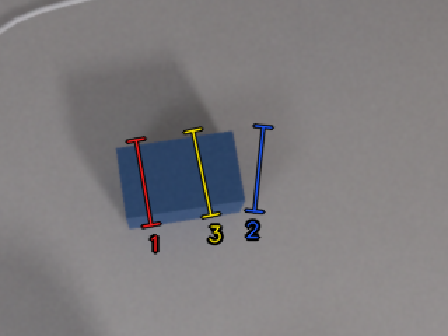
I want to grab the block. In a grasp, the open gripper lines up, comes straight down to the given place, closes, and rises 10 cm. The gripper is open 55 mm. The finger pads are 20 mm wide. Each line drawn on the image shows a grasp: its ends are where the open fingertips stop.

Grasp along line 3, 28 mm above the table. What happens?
It's held firmly, and lifts cleanly.
